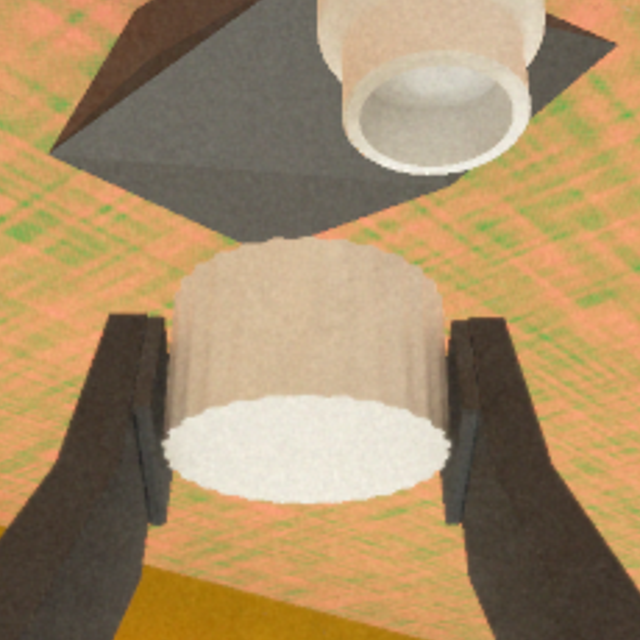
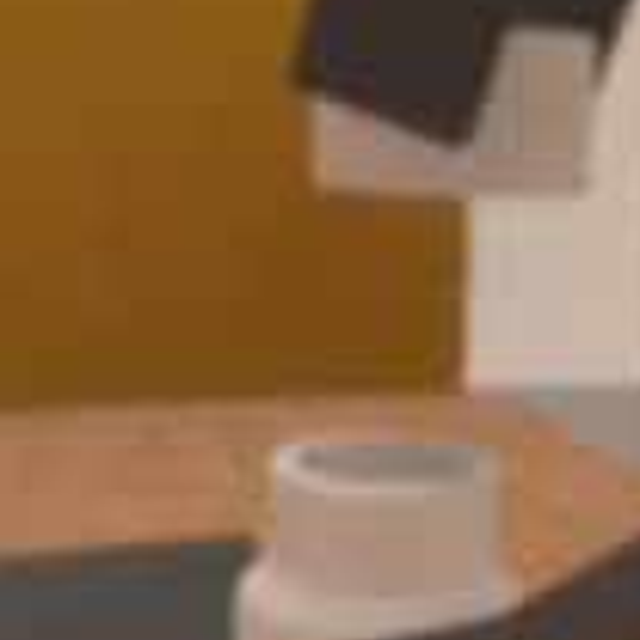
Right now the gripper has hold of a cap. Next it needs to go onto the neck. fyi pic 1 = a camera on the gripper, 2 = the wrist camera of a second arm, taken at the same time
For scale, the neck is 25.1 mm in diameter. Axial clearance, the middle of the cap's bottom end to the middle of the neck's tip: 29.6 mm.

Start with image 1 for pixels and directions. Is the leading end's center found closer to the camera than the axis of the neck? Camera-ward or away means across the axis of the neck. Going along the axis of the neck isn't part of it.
yes
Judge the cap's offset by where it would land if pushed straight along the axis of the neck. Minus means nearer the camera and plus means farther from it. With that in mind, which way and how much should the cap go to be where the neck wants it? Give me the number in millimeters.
+1.5 mm
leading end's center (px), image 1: (309, 310)
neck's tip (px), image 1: (436, 119)
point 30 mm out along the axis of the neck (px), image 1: (448, 315)
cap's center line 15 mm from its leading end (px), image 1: (308, 427)
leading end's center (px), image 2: (452, 186)
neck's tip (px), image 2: (384, 461)
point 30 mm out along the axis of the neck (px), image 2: (391, 190)
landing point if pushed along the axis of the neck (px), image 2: (444, 432)
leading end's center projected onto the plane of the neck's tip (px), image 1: (311, 115)
